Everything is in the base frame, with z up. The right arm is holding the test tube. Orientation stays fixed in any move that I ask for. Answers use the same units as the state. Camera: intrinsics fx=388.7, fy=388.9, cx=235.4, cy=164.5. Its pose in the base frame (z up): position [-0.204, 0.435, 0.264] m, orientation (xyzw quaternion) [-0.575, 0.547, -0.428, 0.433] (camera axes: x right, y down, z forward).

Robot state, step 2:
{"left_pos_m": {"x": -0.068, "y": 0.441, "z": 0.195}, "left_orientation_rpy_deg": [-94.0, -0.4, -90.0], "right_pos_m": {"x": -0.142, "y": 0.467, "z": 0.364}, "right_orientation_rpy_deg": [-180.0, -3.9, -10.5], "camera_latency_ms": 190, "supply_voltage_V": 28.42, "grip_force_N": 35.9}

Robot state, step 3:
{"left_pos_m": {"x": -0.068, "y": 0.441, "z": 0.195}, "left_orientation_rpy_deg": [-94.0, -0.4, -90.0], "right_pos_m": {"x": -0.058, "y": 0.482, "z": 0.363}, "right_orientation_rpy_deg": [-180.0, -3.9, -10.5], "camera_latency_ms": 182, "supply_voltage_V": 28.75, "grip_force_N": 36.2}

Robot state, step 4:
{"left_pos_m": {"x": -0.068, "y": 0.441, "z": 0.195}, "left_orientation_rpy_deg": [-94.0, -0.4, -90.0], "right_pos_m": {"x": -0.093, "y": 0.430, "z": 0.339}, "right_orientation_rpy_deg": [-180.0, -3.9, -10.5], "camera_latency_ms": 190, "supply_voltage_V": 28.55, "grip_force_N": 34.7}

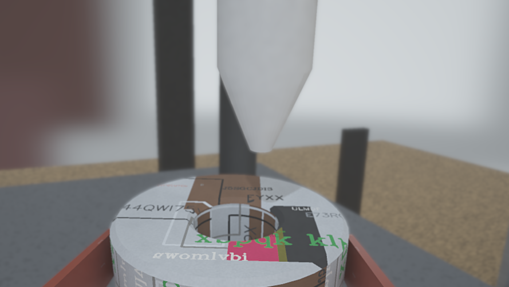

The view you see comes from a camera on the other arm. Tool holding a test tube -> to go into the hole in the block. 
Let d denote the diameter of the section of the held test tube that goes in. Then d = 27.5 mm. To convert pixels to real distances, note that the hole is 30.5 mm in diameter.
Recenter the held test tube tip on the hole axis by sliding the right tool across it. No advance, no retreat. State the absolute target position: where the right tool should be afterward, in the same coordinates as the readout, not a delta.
{"x": -0.084, "y": 0.438, "z": 0.340}

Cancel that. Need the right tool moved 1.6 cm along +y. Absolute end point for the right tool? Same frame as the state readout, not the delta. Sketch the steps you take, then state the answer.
Now at {"x": -0.093, "y": 0.430, "z": 0.339}
Move by {"x": 0.000, "y": 0.016, "z": 0.000}
x: -0.093 + 0.000 = -0.093
y: 0.430 + 0.016 = 0.446
z: 0.339 + 0.000 = 0.339
So: {"x": -0.093, "y": 0.446, "z": 0.339}
